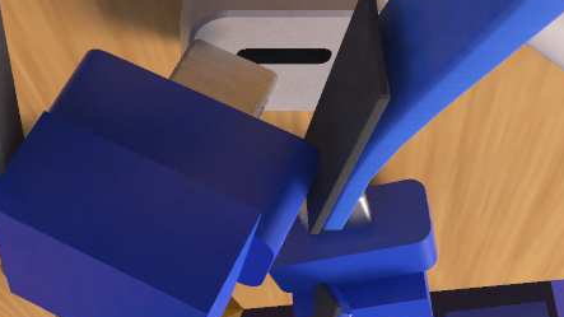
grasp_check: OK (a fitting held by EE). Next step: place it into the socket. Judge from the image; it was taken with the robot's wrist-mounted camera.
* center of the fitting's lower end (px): (234, 61)
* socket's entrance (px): (283, 56)
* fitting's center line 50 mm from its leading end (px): (104, 285)
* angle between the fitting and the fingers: 90°
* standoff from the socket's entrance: 4.5 mm
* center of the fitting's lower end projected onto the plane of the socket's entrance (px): (233, 42)
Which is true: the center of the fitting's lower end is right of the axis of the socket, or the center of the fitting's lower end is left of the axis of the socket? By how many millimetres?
left, 8.9 mm
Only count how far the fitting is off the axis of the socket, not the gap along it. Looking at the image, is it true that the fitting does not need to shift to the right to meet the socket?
No
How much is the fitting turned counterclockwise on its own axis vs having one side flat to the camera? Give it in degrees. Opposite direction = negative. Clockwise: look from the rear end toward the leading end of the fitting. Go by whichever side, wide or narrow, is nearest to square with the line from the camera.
12
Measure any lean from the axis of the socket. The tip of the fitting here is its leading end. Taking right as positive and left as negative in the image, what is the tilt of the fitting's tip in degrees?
28°
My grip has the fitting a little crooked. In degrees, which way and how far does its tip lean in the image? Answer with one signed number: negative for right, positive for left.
-28°
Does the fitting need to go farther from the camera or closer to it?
Farther from the camera, by 6.1 mm.
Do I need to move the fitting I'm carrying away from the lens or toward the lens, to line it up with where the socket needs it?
I need to move it away from the lens.
